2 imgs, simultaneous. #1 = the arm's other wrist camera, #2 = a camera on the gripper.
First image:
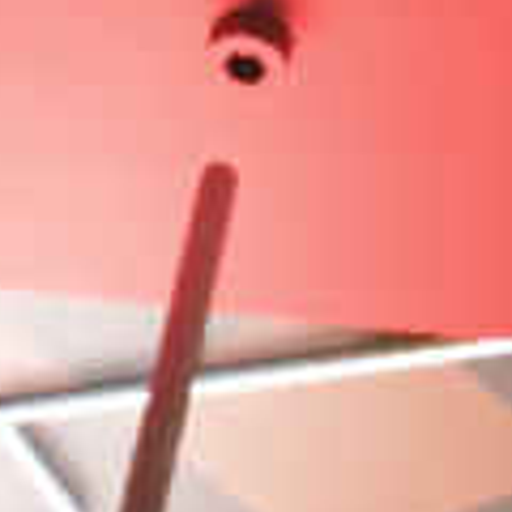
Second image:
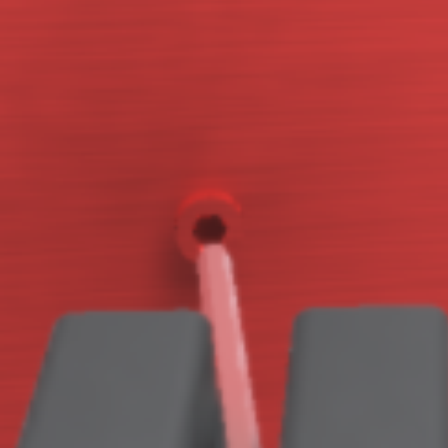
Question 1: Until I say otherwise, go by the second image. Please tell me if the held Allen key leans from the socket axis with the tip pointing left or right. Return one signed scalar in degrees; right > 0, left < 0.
0.1

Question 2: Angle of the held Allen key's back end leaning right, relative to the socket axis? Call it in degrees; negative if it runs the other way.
-0.1

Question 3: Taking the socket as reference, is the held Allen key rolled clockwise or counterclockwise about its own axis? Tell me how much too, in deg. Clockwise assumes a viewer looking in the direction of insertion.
Unclear from this view: somewhere between 19.0° clockwise and 10.0° counterclockwise. A closer look or another angle would help.

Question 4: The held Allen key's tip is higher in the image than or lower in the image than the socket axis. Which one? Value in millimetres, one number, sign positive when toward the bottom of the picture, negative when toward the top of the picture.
-0.3
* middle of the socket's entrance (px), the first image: (244, 68)
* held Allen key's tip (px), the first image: (220, 172)
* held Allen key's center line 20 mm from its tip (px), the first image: (175, 366)
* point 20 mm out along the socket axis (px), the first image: (203, 242)
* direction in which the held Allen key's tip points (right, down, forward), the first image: [0.12, -0.68, 0.72]
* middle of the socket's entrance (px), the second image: (209, 231)
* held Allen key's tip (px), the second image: (213, 258)
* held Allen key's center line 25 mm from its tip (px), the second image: (222, 331)
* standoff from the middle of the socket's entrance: 12.1 mm
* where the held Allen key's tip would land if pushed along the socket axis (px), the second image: (209, 229)
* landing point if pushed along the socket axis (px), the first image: (244, 71)
